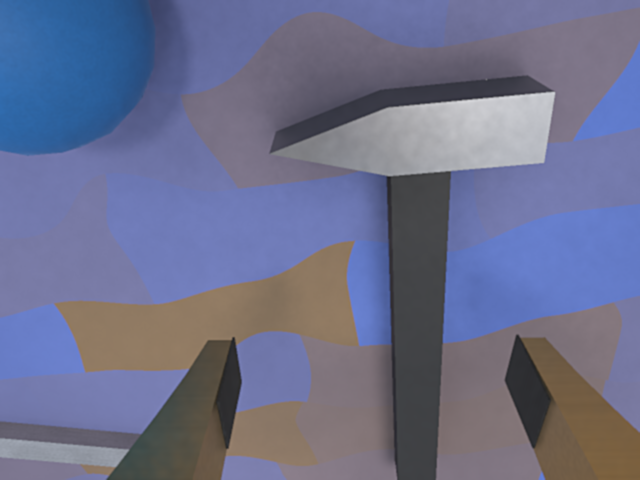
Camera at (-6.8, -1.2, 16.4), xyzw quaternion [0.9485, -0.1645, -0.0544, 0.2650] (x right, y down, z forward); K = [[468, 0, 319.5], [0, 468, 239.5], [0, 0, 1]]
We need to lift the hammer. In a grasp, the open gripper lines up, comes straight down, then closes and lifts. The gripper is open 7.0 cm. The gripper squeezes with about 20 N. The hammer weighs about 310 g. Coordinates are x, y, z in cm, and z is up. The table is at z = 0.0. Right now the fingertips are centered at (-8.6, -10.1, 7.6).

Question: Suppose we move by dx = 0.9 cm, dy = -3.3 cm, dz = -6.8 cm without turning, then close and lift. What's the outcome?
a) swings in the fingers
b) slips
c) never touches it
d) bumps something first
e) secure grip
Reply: e

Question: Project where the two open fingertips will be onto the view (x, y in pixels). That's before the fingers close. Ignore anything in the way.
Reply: (318, 288) and (488, 286)

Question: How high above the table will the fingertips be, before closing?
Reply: 0.9 cm
